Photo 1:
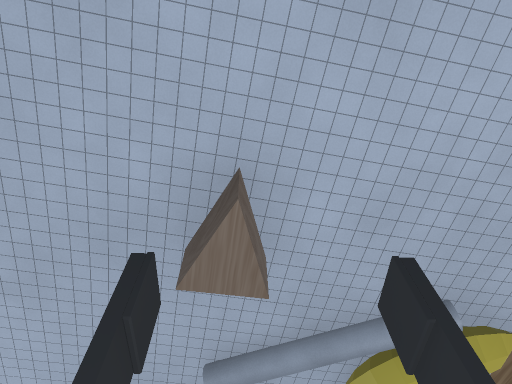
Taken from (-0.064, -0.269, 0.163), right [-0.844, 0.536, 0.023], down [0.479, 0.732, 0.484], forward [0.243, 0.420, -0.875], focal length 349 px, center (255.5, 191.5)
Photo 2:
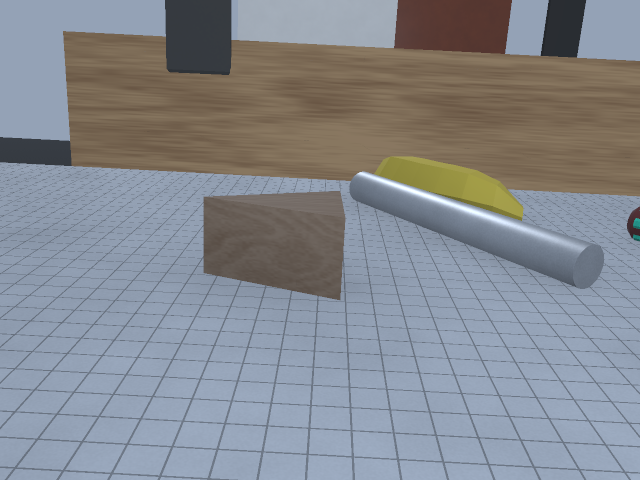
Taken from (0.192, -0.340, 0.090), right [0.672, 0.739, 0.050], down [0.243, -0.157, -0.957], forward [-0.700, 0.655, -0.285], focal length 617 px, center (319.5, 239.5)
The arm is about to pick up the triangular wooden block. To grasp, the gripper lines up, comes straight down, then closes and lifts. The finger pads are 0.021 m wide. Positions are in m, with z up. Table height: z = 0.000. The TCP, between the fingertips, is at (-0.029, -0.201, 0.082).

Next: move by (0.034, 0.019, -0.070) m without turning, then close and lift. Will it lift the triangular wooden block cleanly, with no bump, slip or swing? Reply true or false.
true

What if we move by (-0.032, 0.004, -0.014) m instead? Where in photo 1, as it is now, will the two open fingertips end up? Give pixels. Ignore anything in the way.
(253, 215) and (464, 220)

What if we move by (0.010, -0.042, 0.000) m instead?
(24, 194) and (289, 200)

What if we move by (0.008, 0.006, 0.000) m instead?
(152, 300) and (368, 303)

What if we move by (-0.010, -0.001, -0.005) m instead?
(184, 251) and (405, 255)
